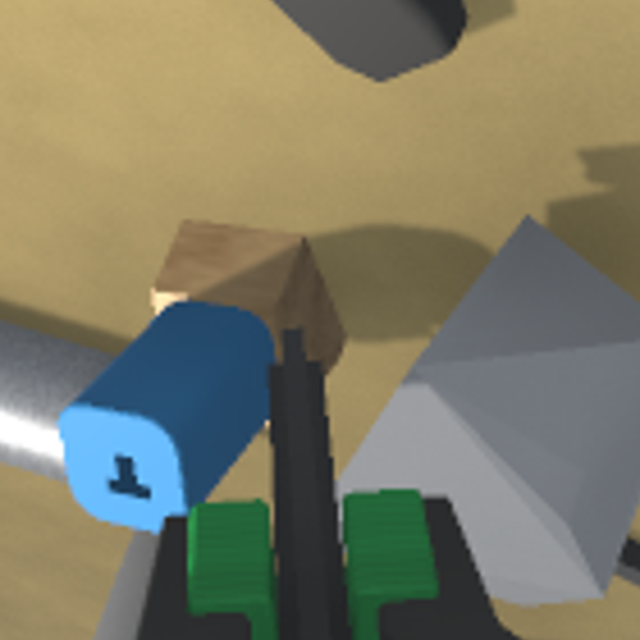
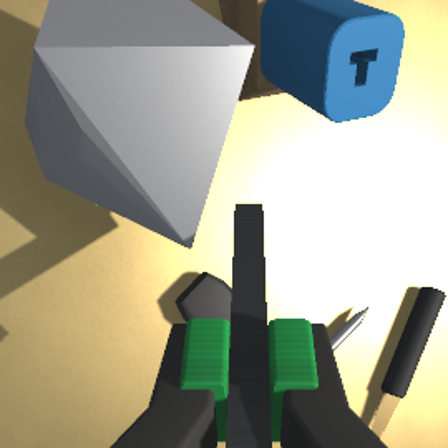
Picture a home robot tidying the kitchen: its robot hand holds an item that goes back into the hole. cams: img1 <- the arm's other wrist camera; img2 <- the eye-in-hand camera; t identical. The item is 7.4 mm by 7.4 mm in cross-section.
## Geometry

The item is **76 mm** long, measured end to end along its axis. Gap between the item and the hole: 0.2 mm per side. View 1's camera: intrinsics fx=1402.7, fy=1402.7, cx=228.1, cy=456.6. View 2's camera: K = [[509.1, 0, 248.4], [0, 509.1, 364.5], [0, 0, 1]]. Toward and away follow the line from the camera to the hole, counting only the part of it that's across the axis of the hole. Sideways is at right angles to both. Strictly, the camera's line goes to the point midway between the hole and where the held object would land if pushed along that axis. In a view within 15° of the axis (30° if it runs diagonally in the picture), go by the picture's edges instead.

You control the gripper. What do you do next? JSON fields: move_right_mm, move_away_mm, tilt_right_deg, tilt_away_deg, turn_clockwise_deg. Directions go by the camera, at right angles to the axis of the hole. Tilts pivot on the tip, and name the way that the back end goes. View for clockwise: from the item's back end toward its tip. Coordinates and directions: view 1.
{"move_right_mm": -6.8, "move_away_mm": 43.8, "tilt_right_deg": -19, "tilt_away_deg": 18, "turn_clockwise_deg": 0}
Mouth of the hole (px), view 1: x=126, y=476
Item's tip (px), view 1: x=293, y=351
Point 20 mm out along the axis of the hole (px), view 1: x=61, y=551
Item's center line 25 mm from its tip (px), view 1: x=301, y=451
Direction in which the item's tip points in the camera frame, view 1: [0.00, -0.55, 0.84]
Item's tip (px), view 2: x=248, y=215
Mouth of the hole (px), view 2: x=362, y=68
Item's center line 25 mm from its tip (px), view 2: x=248, y=273
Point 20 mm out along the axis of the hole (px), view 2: x=414, y=93
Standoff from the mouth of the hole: 2.5 mm
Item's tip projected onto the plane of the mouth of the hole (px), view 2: x=244, y=210
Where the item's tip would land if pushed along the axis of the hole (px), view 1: x=301, y=342
